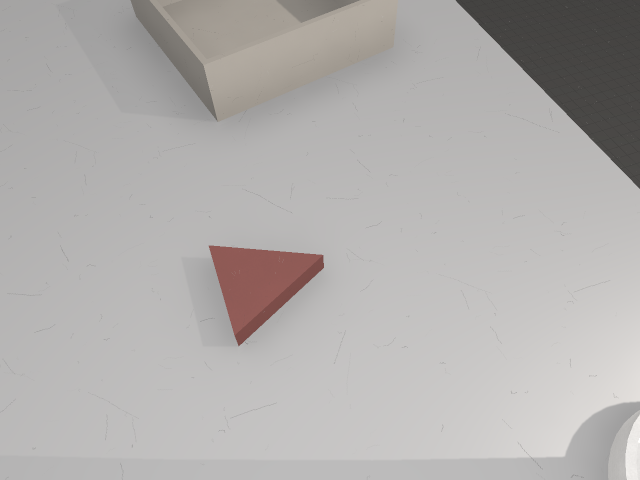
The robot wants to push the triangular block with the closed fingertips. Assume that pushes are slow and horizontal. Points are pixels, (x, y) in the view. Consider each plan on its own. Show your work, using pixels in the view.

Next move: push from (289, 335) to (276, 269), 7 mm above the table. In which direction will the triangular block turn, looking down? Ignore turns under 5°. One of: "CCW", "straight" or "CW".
Center of mass: (257, 282)
Looking along the push, its line passes 11 mm right of the center of mass.
Pushing on the right turns it counterclockwise.
Answer: CCW

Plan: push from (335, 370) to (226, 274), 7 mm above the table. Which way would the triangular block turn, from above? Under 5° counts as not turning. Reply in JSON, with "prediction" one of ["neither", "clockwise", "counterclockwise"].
Center of mass: (257, 282)
Looking along the push, its line passes 8 mm left of the center of mass.
Pushing on the left turns it clockwise.
Answer: {"prediction": "clockwise"}

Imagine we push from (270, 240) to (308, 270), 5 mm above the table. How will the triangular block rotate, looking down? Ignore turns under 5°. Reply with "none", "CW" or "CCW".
Center of mass: (257, 282)
Looking along the push, its line passes 25 mm left of the center of mass.
Pushing on the left turns it clockwise.
Answer: CW

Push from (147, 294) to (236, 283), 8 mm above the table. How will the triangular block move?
Center of mass: (257, 282)
Looking along the push, its line passes 1 mm left of the center of mass.
That leaves almost no lever to turn it.
Answer: It slides along with almost no turn.

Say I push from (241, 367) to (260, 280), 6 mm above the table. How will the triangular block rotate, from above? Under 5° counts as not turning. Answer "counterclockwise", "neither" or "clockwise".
Center of mass: (257, 282)
Looking along the push, its line passes 1 mm right of the center of mass.
The fingertip meets that side 54° from head-on, so it slides along it, and the force ends up left of the center of mass.
That turns it clockwise.
Answer: clockwise

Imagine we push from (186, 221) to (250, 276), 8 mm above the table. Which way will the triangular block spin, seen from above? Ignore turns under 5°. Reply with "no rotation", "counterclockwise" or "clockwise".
Center of mass: (257, 282)
The line of the push goes through the center of mass.
The fingertip meets that side 49° from head-on, so it slides along it, and the force ends up right of the center of mass.
That turns it counterclockwise.
Answer: counterclockwise

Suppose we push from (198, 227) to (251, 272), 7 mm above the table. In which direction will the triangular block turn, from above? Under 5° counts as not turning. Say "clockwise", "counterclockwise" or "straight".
Center of mass: (257, 282)
Looking along the push, its line passes 2 mm left of the center of mass.
The fingertip meets that side 54° from head-on, so it slides along it, and the force ends up right of the center of mass.
That turns it counterclockwise.
Answer: counterclockwise

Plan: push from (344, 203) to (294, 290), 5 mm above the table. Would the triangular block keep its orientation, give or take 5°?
Center of mass: (257, 282)
Looking along the push, its line passes 21 mm left of the center of mass.
Pushing on the left turns it clockwise.
Answer: No
